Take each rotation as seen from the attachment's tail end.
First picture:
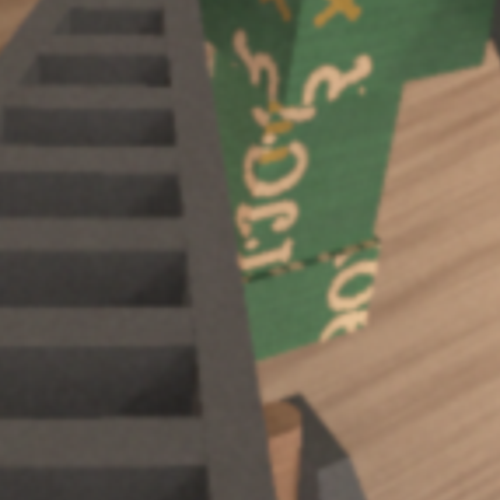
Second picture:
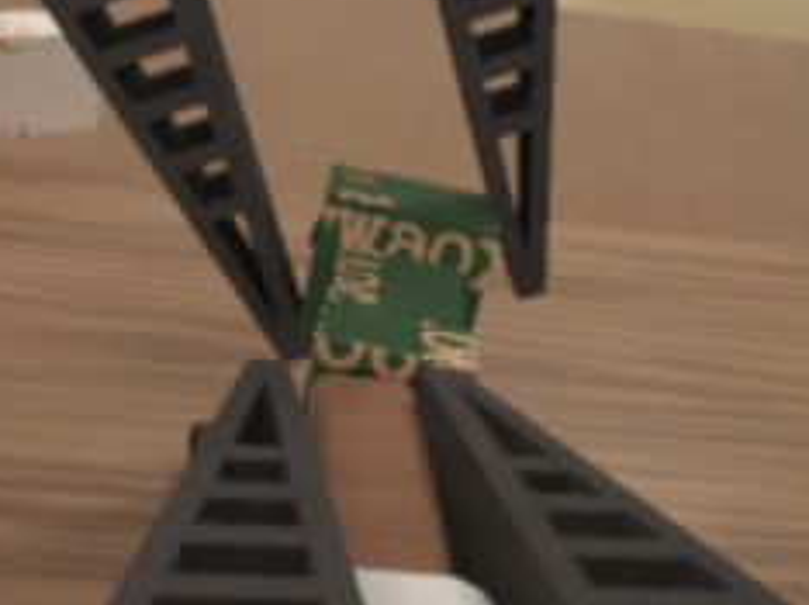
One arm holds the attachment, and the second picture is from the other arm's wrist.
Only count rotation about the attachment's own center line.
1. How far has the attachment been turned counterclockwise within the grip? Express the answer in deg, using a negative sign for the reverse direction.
+28.1
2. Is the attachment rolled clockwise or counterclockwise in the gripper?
counterclockwise
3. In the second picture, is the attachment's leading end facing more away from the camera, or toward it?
toward
